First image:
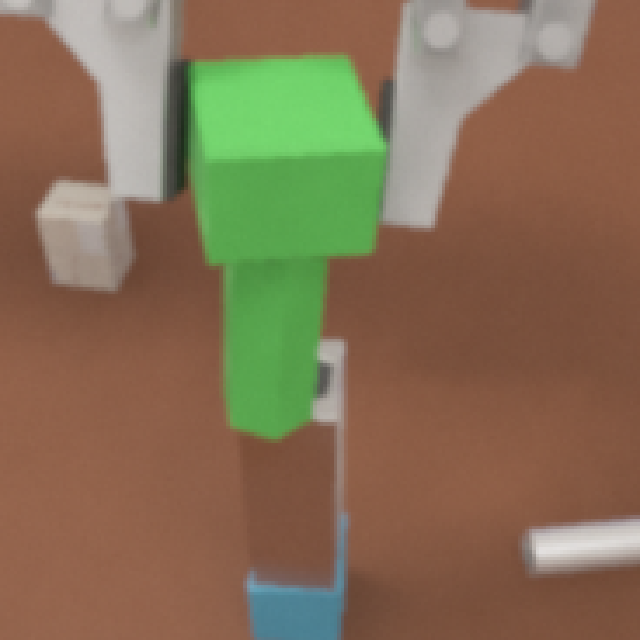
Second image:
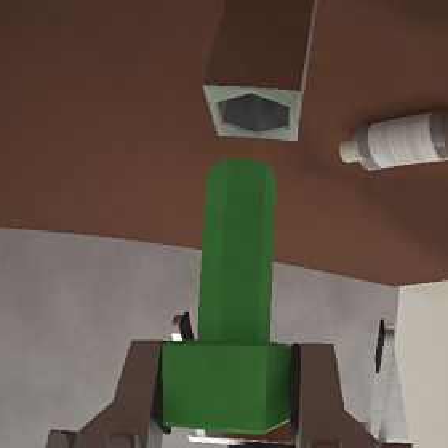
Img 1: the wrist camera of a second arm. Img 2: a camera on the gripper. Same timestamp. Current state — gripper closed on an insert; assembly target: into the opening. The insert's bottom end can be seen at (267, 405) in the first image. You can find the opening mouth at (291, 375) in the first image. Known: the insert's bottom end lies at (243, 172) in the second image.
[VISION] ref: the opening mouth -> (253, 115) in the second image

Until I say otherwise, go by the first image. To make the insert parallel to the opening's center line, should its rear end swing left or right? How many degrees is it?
4.5° left
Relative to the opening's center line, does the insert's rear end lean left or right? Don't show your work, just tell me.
Right
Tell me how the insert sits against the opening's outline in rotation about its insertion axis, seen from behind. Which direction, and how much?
Counterclockwise, 15.8 degrees
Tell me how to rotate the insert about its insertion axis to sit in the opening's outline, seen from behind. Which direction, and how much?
Clockwise, 15.8 degrees
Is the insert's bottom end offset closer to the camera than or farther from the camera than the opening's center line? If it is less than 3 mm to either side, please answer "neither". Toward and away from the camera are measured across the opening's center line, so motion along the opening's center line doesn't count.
Closer
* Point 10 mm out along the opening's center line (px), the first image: (290, 338)
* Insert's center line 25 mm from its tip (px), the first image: (272, 301)
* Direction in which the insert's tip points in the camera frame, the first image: [-0.05, 0.65, 0.76]
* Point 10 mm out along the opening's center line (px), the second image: (247, 154)
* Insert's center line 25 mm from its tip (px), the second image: (237, 268)
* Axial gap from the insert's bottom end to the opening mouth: 7.8 mm
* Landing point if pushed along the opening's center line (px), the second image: (247, 146)
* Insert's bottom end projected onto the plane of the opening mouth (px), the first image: (269, 433)
